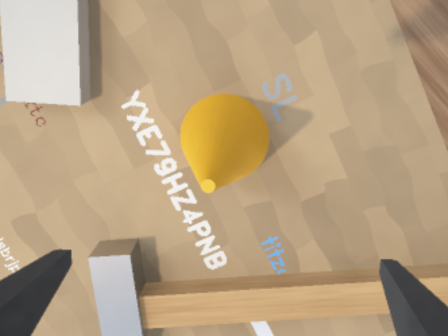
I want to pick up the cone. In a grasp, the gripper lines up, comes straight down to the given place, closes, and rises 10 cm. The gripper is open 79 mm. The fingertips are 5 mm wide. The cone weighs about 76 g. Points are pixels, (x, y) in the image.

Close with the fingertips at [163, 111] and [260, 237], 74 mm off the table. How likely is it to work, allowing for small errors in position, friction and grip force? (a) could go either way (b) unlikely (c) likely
c
